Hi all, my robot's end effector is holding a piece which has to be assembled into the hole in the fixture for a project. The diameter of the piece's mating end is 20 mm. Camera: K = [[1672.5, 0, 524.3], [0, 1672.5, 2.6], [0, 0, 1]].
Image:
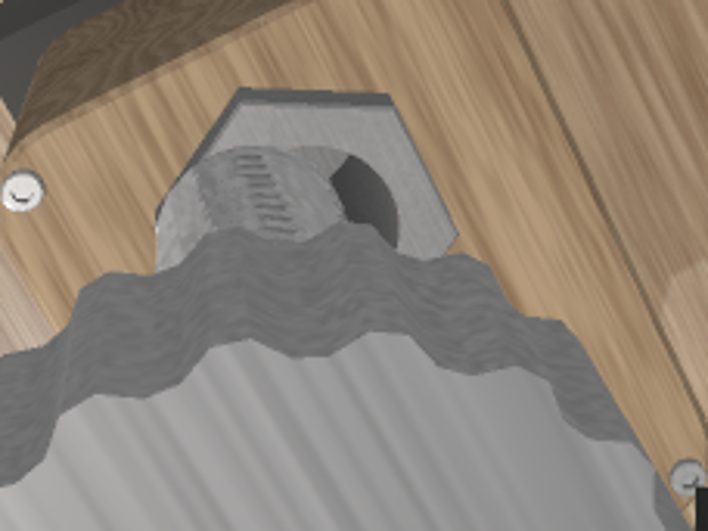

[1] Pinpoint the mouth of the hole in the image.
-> (310, 232)
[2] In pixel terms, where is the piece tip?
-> (252, 232)
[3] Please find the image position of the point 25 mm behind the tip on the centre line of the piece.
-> (263, 323)
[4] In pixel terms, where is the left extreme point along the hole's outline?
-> (220, 249)
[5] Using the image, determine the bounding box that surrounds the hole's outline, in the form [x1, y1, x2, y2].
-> [219, 146, 399, 316]
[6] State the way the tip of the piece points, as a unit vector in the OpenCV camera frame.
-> [-0.20, -0.20, 0.96]
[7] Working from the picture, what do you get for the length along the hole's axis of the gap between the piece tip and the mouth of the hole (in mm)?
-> 14.6
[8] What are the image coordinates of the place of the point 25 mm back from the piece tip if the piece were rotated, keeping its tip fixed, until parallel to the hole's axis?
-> (263, 323)
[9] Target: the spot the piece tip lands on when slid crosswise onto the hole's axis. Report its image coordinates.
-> (320, 277)
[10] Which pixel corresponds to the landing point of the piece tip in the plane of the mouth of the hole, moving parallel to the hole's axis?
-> (246, 190)
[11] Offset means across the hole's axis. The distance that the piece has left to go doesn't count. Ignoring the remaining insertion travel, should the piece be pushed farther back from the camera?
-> Yes.
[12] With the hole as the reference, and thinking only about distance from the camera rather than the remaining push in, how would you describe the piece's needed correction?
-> Further from the camera
